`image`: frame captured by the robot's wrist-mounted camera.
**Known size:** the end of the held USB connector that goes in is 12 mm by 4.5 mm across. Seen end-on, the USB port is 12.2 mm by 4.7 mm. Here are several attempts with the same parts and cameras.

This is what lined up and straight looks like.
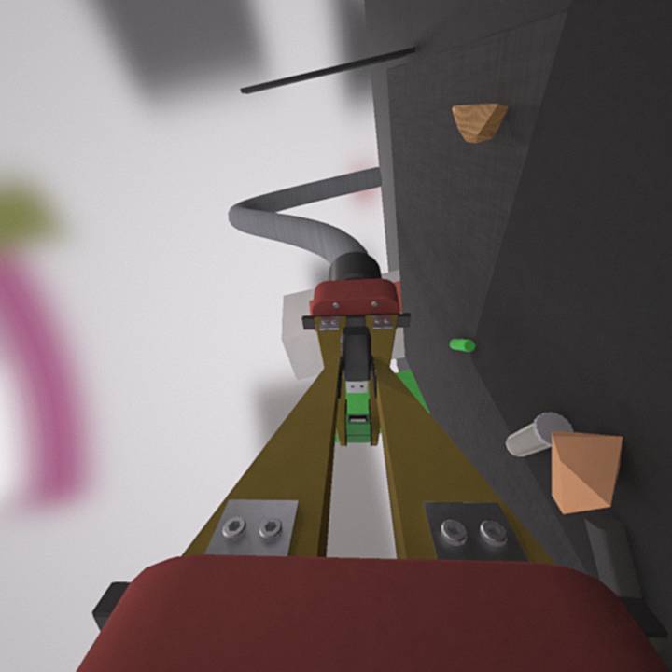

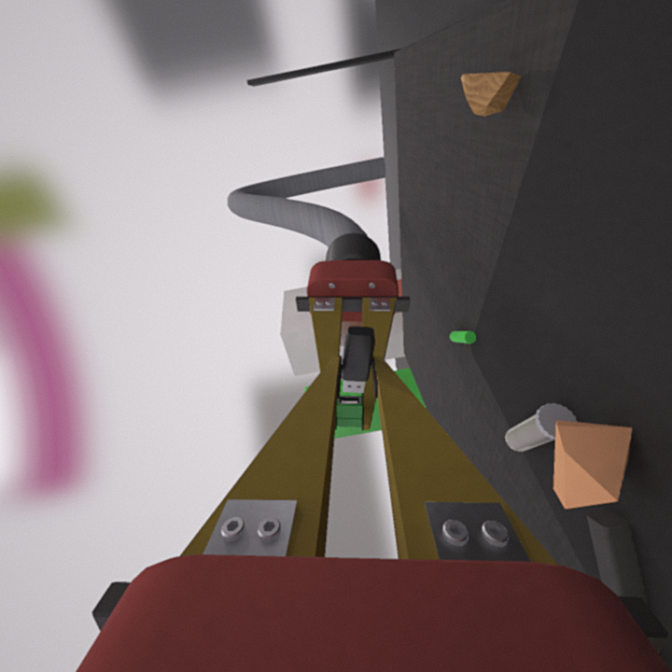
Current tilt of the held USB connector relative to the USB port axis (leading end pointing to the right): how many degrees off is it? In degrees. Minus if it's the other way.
-5
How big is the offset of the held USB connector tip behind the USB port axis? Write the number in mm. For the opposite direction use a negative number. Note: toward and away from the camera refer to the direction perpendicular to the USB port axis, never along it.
0.7
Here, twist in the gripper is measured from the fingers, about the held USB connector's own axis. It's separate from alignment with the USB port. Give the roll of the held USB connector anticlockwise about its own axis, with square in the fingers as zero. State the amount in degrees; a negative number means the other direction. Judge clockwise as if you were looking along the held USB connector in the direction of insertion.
0
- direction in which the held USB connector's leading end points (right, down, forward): [-0.05, 0.75, 0.66]
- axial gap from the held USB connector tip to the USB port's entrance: 9.0 mm

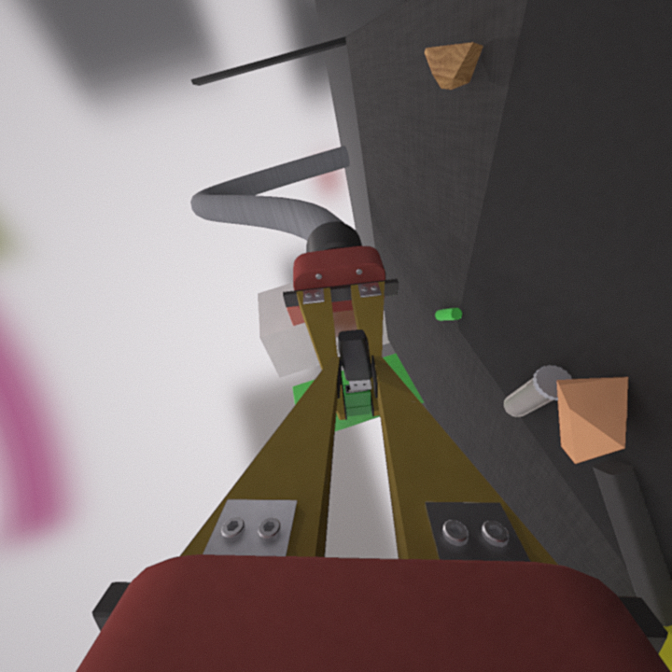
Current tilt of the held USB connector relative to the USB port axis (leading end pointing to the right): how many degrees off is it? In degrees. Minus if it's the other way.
5
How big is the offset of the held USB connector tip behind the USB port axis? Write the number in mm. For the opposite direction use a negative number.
0.1
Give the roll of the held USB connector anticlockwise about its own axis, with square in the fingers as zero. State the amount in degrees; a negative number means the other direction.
0
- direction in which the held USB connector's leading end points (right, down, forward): [0.16, 0.67, 0.73]
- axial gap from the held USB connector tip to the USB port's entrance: 0.8 mm

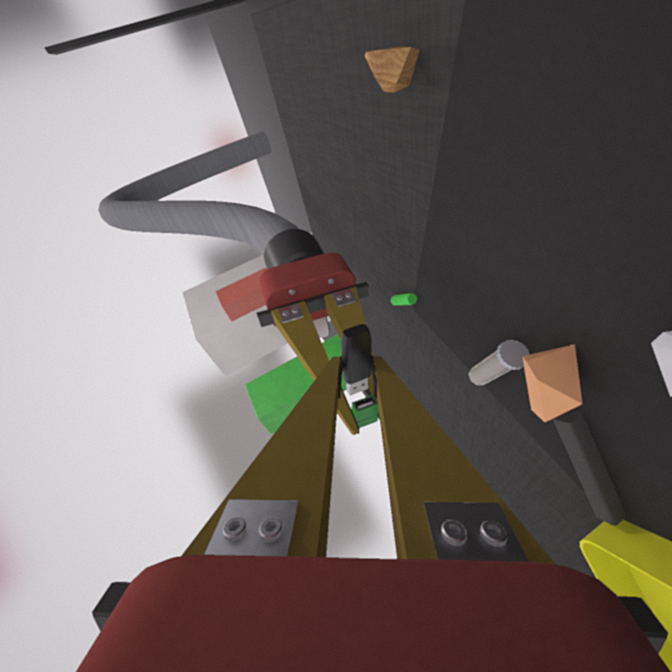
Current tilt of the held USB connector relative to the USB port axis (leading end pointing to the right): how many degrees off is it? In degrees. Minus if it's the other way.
0
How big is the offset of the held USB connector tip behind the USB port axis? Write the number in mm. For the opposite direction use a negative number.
-0.4
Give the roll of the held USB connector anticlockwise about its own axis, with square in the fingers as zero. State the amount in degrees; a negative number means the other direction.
27
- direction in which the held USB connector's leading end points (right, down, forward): [0.06, 0.75, 0.65]
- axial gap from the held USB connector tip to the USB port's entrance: 15.5 mm

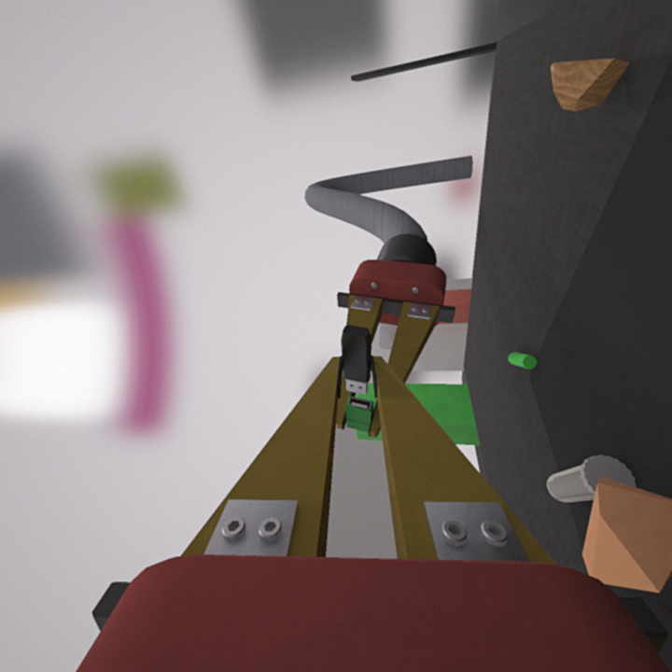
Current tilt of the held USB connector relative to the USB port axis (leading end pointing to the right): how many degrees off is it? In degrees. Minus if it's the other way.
0
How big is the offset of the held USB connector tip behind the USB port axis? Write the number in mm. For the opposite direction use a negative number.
3.9
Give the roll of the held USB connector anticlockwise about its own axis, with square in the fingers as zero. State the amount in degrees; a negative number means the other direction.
-17
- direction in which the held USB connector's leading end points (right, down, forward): [0.06, 0.75, 0.65]
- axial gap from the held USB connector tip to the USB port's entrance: 7.4 mm
